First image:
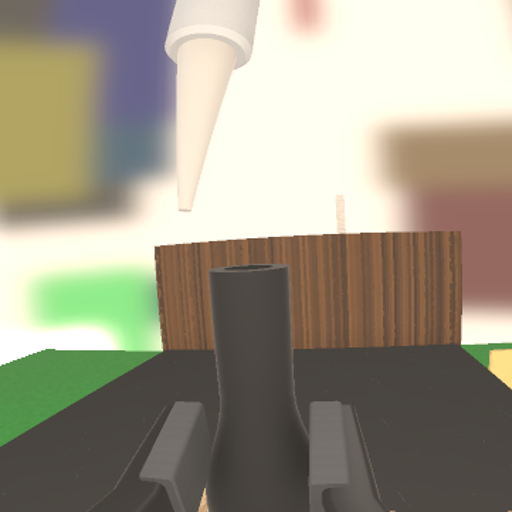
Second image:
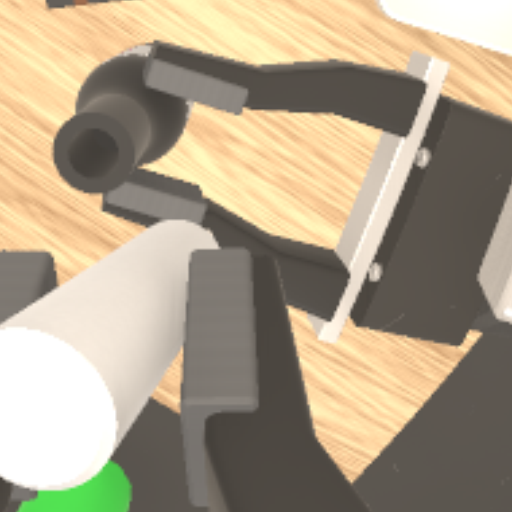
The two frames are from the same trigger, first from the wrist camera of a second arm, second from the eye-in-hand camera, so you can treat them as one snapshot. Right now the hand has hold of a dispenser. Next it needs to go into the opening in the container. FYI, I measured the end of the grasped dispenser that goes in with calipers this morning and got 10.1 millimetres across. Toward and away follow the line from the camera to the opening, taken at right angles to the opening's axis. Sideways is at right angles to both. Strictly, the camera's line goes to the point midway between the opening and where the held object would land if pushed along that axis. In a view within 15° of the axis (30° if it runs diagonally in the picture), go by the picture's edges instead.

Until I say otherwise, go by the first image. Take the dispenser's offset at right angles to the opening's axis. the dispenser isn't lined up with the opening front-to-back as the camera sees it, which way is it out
forward, toward the camera
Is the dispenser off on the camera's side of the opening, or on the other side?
the camera's side
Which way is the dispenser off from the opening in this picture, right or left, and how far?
Left, 10.8 mm
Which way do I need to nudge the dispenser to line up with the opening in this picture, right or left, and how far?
Right, 10.8 mm
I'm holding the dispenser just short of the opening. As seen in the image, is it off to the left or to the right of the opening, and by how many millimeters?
To the left, 10.8 mm
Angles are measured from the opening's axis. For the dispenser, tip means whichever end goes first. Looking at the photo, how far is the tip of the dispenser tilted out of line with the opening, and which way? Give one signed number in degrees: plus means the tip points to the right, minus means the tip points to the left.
-8°
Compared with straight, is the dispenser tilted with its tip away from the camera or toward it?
It's tilted with its tip toward the camera.
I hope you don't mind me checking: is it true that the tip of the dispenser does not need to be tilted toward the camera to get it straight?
Yes
